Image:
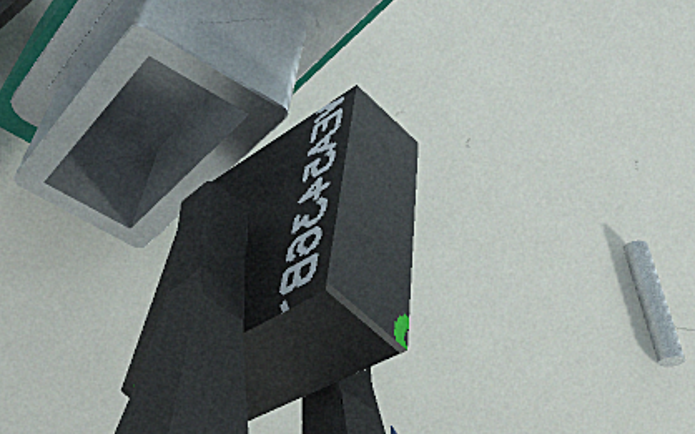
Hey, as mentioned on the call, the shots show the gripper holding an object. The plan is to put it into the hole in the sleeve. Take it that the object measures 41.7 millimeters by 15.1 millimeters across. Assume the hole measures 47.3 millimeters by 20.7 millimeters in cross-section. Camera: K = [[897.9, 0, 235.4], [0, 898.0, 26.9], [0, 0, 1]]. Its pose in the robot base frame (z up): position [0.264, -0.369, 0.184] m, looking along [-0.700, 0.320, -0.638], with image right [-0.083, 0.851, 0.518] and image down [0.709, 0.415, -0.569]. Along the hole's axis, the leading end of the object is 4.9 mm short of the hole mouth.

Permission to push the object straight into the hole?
Not yet. Swing the object's back end 8° away from the camera, pivoting on its leading end. Twist it 10° counterclockwise, as seen from its back end. Move the object 28.8 mm left and 13.7 mm away from the camera. Then guide it straight in.
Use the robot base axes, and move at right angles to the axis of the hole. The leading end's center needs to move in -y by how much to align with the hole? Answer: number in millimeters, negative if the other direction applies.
21.9
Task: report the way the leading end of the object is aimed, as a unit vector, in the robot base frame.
[-0.97, 0.21, -0.11]
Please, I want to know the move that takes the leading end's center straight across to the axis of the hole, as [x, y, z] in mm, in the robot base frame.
[-3.0, -21.9, -23.0]
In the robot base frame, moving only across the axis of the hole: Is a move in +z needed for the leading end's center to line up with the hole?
no
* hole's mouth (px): x=138, y=151
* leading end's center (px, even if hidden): x=297, y=168
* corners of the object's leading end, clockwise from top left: x=194, y=194, x=356, y=86, x=413, y=140, x=247, y=239
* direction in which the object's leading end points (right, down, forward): [0.20, -0.54, 0.82]
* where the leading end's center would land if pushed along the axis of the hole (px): x=301, y=148
